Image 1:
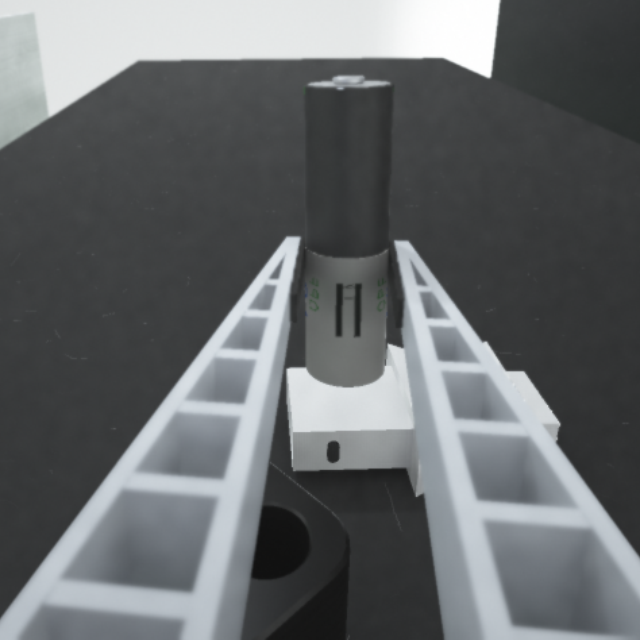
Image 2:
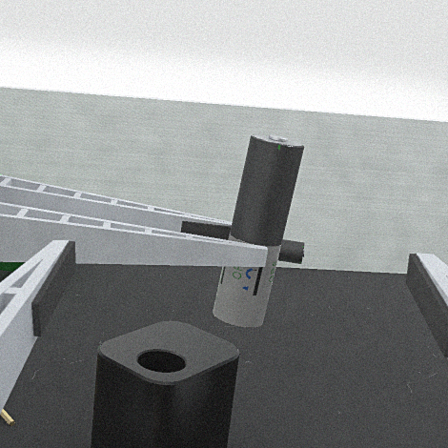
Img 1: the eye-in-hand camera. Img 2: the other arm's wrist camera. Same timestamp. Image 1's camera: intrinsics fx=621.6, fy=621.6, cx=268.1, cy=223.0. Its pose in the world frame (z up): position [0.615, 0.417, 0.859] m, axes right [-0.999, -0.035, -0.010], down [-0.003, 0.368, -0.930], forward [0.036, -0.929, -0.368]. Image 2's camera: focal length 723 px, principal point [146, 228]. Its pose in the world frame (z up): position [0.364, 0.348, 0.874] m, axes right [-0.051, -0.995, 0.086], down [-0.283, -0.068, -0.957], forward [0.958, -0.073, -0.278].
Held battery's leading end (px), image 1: [345, 367]
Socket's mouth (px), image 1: [266, 537]
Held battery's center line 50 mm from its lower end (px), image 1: [347, 156]
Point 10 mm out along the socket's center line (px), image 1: [265, 502]
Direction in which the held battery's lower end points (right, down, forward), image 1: [0.02, 0.96, 0.28]
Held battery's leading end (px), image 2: [237, 317]
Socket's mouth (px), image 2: [161, 360]
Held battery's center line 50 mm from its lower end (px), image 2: [267, 183]
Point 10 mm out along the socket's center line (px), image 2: [164, 337]
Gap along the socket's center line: 2.74 cm
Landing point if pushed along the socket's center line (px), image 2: [228, 386]
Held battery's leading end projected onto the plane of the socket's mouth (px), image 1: [341, 460]
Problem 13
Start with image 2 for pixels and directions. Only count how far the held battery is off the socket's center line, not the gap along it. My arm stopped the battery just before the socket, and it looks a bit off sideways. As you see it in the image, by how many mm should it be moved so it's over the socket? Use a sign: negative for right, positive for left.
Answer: +26.3 mm
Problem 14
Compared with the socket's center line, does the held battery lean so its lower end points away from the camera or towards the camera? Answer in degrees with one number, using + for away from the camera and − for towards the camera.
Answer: -2
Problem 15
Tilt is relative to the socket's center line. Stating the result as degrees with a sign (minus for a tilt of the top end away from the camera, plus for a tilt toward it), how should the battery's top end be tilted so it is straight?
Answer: +2°
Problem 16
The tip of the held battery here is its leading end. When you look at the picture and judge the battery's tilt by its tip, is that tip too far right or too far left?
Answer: The tip is too far left.
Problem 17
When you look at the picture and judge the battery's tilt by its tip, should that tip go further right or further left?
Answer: The tip should go further right.
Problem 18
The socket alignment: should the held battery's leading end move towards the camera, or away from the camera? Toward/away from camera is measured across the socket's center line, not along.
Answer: Away
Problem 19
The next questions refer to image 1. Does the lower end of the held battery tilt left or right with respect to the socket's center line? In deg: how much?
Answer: Right, 1°
